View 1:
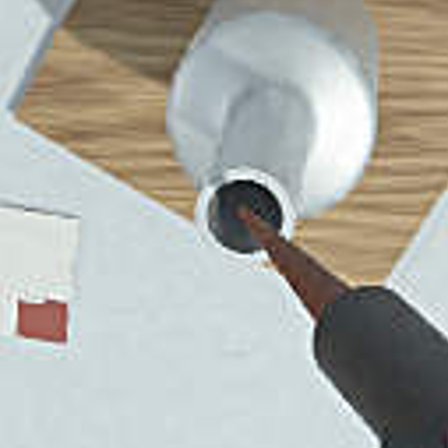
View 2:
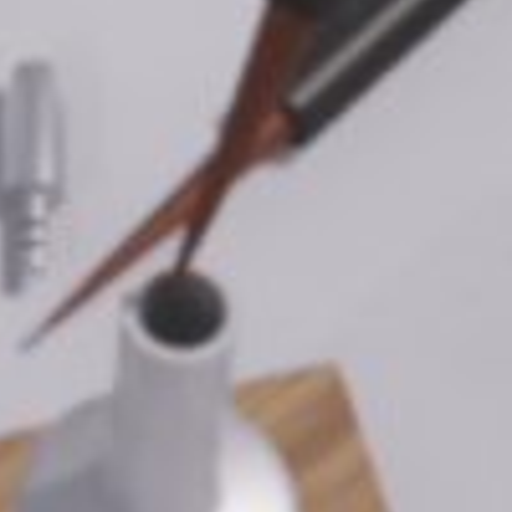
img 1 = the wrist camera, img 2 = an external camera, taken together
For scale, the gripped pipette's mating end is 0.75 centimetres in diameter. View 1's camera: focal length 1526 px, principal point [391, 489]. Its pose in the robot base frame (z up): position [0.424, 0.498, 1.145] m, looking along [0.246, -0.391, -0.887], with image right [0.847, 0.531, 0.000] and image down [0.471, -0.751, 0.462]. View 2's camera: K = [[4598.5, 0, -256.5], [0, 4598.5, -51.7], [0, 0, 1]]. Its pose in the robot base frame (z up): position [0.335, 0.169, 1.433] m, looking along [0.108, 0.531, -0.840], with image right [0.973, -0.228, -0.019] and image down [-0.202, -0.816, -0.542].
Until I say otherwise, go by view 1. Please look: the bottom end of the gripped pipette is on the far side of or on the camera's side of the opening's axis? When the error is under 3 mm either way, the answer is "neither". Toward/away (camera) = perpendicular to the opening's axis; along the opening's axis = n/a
neither
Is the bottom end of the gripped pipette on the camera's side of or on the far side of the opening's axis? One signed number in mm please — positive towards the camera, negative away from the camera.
+2
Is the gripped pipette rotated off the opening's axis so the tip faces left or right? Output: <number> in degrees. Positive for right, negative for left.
-20
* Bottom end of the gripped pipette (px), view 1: [242, 211]
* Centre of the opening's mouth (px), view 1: [244, 217]
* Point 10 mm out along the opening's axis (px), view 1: [239, 237]
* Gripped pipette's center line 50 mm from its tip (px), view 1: [355, 328]
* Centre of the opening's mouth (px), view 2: [181, 309]
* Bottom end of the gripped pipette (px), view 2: [171, 286]
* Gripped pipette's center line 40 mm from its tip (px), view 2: [270, 62]
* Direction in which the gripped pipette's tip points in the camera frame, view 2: [-0.23, 0.72, 0.65]
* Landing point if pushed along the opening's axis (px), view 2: [170, 299]
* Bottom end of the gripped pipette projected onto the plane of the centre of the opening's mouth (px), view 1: [244, 204]
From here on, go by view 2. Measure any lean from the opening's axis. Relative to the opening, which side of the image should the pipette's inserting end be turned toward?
Right
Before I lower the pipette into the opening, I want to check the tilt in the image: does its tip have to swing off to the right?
Yes
